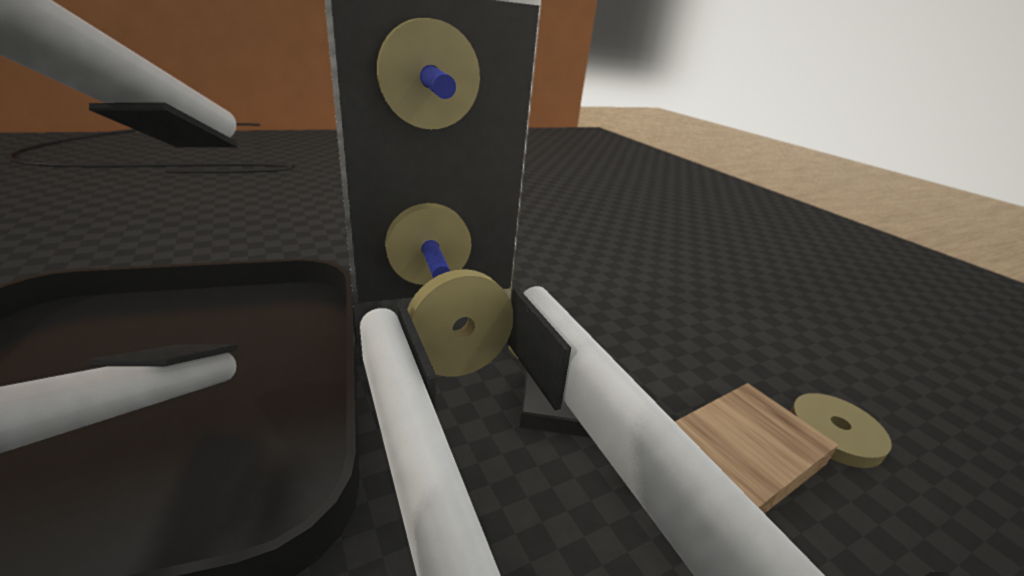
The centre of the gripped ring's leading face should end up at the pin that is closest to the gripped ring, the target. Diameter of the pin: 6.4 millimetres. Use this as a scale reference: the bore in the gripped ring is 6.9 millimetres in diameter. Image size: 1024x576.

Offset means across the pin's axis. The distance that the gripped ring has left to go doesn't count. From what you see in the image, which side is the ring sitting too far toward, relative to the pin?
The left
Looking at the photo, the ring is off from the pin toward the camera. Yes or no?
No
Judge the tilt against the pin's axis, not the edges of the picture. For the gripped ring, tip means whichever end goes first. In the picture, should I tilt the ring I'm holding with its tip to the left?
No
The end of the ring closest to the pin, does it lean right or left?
It leans left.
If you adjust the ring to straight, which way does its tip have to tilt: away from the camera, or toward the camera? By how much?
Toward the camera, 4.8 degrees
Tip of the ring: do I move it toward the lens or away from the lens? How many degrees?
Toward the lens, 4.8°
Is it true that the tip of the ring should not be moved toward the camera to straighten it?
No
